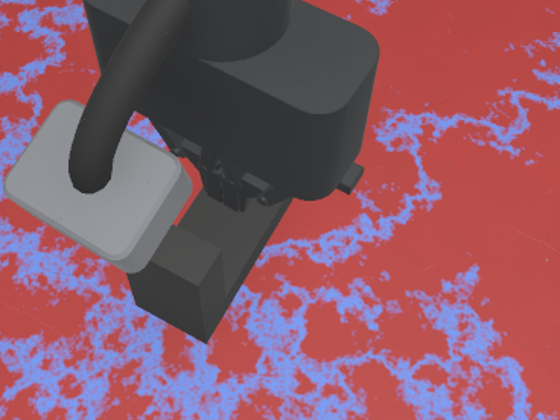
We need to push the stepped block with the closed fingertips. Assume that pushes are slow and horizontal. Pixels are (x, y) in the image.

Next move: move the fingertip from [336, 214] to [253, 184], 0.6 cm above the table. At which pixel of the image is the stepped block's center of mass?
[201, 252]

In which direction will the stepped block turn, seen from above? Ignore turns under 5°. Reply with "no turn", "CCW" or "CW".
CCW
